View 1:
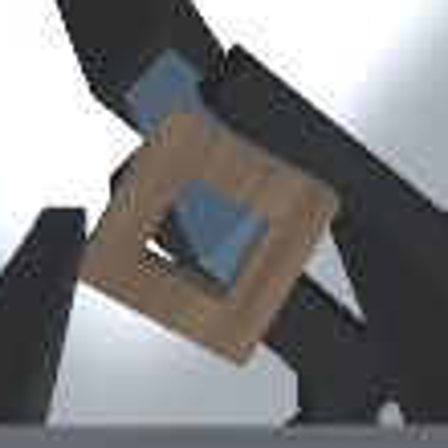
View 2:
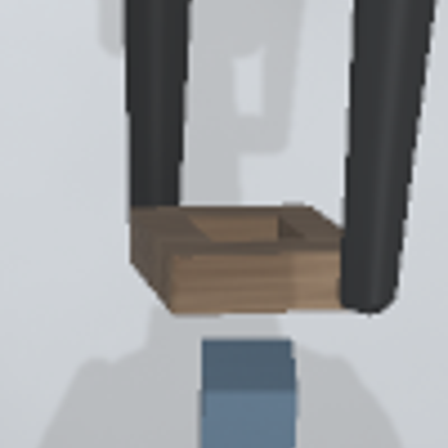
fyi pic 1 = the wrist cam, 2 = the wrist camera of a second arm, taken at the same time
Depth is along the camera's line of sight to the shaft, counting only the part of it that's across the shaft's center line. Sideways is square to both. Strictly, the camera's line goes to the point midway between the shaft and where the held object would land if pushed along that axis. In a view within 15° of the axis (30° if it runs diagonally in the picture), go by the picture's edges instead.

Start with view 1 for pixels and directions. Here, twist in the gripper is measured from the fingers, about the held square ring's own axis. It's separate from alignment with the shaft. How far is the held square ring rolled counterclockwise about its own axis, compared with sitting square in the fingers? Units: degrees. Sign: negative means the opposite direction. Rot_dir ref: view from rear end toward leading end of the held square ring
-29
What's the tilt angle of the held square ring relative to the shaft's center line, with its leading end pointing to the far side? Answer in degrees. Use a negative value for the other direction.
16
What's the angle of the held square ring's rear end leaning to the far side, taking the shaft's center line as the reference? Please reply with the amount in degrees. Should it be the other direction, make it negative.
-16
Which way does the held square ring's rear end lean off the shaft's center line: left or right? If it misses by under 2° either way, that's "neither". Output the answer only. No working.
left
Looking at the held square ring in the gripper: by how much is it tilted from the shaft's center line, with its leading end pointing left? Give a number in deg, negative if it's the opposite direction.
-4
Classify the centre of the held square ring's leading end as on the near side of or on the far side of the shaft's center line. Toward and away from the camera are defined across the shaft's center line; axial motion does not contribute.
near side
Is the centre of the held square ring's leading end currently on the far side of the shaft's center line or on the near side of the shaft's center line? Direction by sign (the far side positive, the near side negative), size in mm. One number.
-9.0
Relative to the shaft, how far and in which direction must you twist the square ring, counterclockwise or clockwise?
Twist it 13° clockwise.
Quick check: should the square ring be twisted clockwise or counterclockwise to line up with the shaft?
clockwise
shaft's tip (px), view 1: [257, 257]
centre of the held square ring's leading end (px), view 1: [205, 225]
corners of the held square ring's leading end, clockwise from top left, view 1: [167, 95], [337, 189], [240, 351], [74, 261]
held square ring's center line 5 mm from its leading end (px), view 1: [205, 236]
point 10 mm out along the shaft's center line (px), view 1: [279, 298]
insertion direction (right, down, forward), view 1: [-0.19, -0.40, 0.90]
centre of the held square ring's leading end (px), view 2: [244, 284]
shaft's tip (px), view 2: [248, 364]
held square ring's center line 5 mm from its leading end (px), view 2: [246, 240]
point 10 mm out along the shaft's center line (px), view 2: [252, 285]
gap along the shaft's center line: 3.9 mm
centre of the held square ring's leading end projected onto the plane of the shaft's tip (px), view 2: [243, 313]
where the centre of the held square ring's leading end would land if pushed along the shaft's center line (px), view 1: [198, 211]
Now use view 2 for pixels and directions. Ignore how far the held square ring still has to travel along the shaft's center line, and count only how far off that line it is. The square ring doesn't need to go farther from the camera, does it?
No, it doesn't.
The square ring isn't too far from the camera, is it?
Yes, it is.
